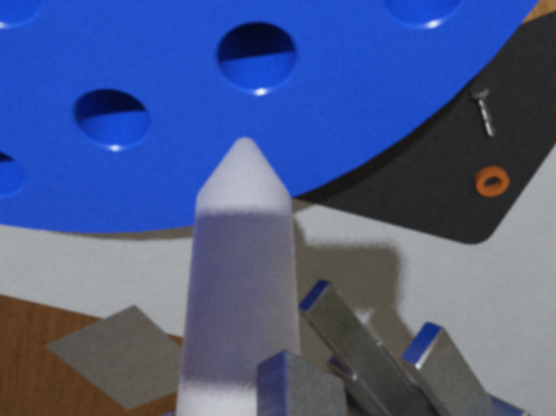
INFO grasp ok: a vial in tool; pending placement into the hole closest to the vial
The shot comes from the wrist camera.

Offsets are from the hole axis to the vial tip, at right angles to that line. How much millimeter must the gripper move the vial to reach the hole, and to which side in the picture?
4.3 mm to the right

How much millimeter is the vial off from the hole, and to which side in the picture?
4.3 mm to the left

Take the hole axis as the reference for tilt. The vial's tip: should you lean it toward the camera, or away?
away

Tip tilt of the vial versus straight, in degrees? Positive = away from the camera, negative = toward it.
-2°

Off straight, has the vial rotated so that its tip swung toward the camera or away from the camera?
Toward the camera

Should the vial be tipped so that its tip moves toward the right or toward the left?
Its tip should move toward the left.

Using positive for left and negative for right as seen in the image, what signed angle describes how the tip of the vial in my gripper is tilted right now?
-2°

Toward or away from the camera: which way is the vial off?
Away from the camera

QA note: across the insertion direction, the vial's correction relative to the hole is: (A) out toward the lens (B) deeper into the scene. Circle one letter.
A

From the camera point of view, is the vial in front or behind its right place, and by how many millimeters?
Behind, 3.8 mm
